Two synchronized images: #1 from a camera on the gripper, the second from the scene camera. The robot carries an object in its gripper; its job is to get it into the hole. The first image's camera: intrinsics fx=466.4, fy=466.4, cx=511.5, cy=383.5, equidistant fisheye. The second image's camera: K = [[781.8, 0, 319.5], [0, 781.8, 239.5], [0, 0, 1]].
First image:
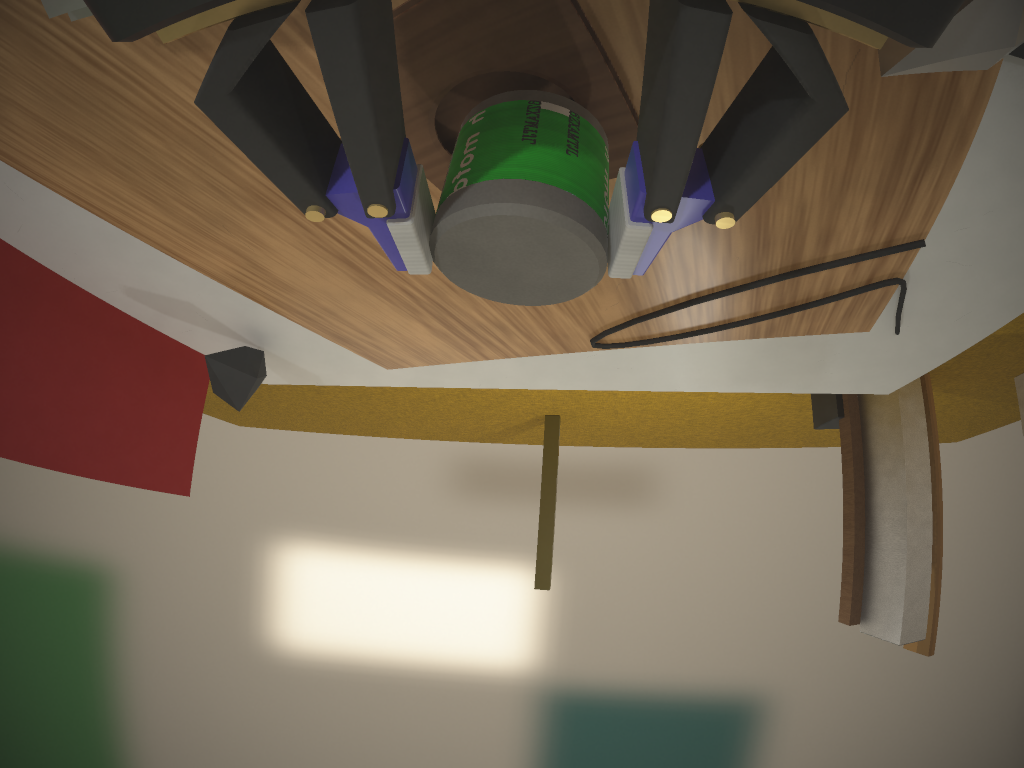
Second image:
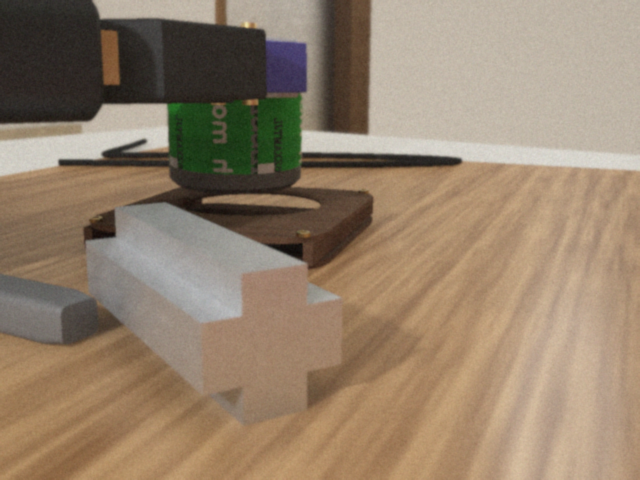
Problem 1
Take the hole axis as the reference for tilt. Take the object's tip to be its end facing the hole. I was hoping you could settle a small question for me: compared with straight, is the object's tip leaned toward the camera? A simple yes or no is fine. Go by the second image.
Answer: No
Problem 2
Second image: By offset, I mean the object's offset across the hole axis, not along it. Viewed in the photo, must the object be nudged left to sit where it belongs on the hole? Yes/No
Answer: No
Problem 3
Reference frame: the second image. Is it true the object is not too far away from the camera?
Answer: No
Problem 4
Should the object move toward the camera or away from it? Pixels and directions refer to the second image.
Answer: toward
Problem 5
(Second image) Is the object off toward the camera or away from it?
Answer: away
